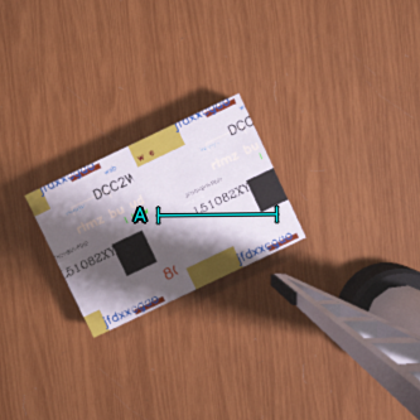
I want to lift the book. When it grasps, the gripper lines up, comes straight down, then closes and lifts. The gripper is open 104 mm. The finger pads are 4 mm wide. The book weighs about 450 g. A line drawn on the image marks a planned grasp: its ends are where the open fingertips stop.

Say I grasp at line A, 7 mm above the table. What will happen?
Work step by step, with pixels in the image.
Open fingertips: [158, 215] and [276, 214]
Way in: a finger hits the book at [284, 219].
Answer: A finger hits the book on the way in.
